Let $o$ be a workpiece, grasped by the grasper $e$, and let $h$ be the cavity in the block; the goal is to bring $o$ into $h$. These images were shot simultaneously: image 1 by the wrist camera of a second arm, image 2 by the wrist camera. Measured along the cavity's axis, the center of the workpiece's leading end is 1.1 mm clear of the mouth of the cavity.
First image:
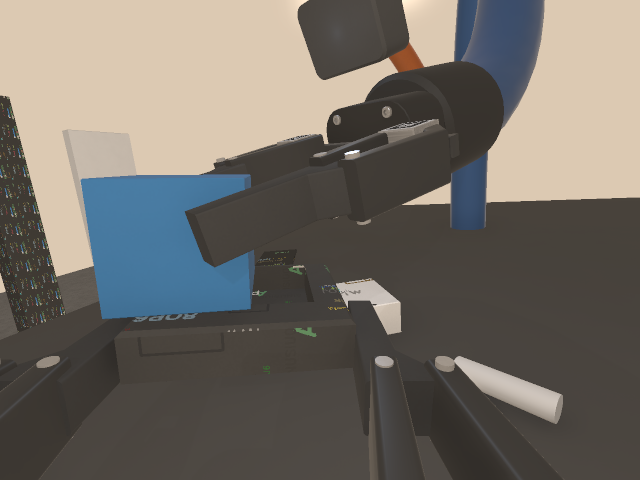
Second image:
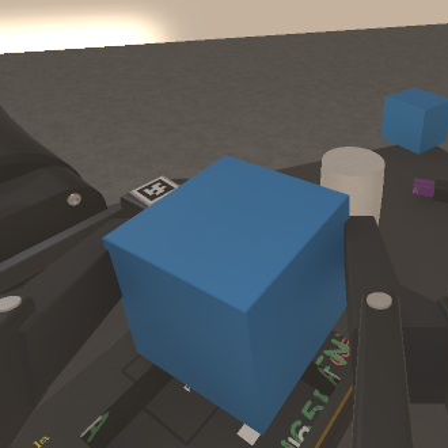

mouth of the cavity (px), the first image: (252, 282)
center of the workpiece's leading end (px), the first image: (193, 289)
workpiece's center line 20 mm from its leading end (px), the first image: (189, 237)
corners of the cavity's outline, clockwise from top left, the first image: (206, 268), (304, 265), (314, 301), (176, 308)
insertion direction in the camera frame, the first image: [0.00, 0.98, 0.20]
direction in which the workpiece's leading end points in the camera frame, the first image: [0.00, 0.98, 0.22]
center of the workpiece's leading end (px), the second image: (248, 327)
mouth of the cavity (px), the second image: (217, 405)
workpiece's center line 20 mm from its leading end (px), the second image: (241, 278)
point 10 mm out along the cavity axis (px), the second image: (212, 381)
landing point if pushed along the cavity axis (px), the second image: (248, 330)
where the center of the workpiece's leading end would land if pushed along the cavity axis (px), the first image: (193, 292)
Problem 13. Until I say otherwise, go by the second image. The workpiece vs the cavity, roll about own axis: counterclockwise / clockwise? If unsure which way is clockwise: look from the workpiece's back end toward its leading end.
counterclockwise
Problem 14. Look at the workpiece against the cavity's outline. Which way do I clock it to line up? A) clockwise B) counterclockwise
A
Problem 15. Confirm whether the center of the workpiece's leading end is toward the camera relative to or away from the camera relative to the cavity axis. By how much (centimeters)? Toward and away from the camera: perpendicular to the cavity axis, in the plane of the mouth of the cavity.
1.97 cm away
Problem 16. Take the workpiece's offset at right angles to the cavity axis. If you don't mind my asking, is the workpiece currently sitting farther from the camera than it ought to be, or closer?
farther
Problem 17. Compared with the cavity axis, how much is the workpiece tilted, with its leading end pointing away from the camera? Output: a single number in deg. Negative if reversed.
-1
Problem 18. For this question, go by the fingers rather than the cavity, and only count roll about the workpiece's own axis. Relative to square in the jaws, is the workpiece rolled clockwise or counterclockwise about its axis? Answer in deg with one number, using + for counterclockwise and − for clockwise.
-30
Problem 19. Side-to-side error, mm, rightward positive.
11.3 mm
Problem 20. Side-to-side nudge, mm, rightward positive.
-11.3 mm
